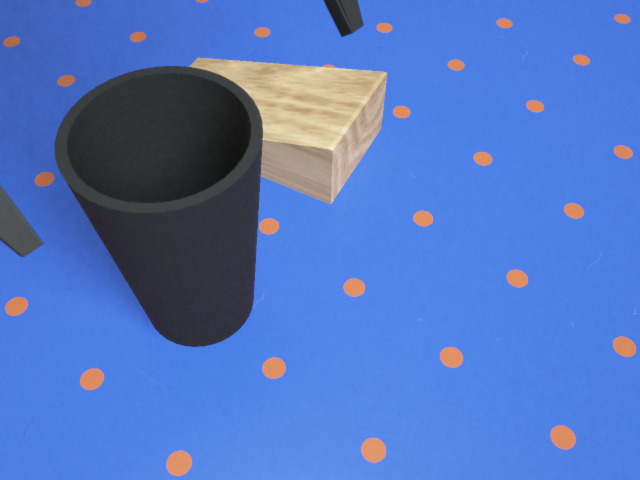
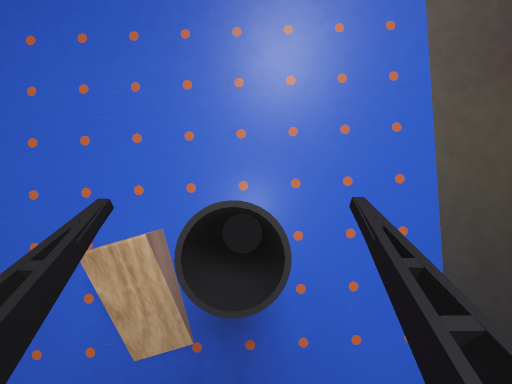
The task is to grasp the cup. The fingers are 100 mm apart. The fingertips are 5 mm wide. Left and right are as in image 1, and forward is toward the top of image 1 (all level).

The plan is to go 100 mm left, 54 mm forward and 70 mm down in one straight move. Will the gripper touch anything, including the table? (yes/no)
no
